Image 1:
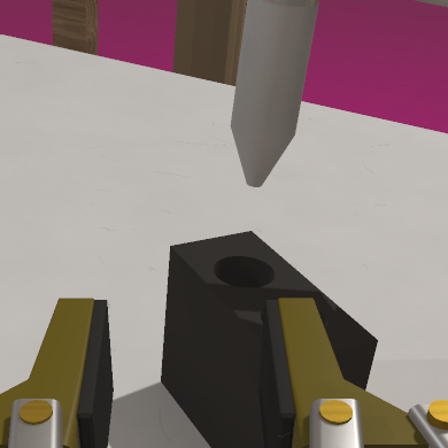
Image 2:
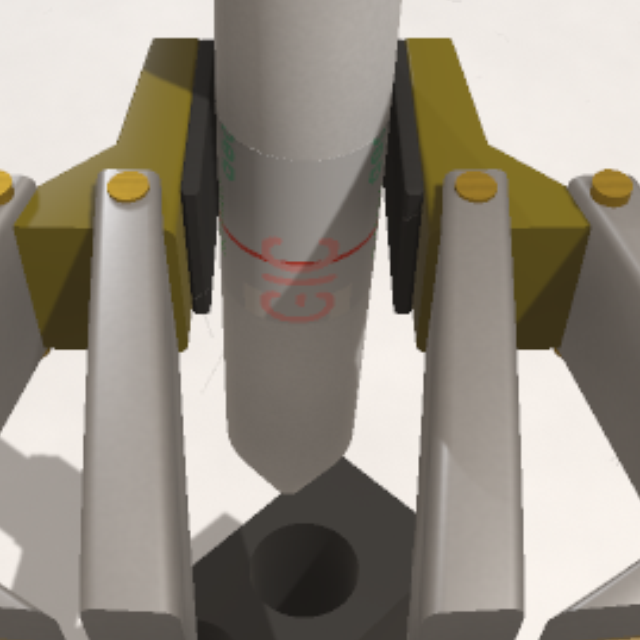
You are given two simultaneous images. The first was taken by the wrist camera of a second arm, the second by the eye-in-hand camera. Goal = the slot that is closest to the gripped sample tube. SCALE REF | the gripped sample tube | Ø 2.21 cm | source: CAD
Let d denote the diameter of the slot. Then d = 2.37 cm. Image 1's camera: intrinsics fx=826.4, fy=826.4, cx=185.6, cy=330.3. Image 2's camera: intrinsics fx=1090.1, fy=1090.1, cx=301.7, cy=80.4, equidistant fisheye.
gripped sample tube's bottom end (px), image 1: (254, 183)
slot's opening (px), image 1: (244, 271)
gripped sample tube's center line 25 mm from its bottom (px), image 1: (265, 114)
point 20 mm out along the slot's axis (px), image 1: (250, 224)
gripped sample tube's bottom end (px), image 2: (288, 481)
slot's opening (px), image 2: (304, 569)
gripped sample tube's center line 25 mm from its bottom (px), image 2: (291, 408)
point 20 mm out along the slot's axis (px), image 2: (304, 525)
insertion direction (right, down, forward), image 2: [0.00, 0.80, 0.61]
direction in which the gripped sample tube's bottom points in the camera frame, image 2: [-0.03, 0.78, 0.62]
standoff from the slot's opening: 0.0374 m
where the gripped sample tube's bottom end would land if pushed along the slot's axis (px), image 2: (289, 570)
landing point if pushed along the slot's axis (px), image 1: (242, 275)
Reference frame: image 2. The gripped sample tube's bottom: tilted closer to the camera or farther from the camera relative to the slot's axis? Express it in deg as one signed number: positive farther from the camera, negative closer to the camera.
1
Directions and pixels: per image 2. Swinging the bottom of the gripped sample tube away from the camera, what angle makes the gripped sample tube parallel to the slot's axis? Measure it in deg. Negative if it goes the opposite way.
-1
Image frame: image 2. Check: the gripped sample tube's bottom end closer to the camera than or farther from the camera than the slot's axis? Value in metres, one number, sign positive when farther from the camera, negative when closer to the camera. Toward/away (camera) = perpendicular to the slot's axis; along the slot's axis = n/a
-0.0001
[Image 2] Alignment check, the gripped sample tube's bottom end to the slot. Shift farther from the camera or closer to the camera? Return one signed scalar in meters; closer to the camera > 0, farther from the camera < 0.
-0.0001
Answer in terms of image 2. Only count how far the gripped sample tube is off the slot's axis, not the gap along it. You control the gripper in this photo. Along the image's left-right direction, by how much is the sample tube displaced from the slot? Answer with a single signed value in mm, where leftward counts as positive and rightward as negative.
+3.1 mm
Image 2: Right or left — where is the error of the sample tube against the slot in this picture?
Left
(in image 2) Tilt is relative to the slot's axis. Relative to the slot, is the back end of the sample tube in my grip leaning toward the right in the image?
Yes
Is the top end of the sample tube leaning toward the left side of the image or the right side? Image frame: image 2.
Right side
